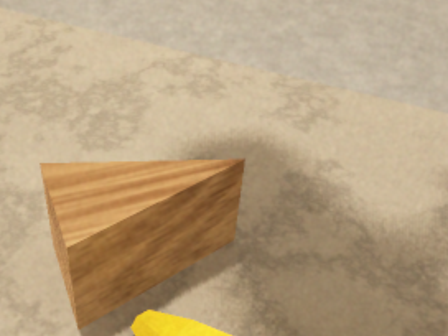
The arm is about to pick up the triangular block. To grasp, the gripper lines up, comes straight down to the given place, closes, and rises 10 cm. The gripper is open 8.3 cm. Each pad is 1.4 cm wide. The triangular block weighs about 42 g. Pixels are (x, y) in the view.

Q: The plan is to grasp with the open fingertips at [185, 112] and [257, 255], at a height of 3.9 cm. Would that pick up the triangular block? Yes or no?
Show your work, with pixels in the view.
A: Way in: clear.
The fingers overlap it by 0.5 cm from their tips.
Width at the pads: 1.0 cm
Once gripped, the pads press on it about 15° from head-on.
Weight: about 42 g
Center of mass: [122, 230], 3.6 cm horizontally from the middle of where it's gripped
The pads can hold that.
Answer: Yes
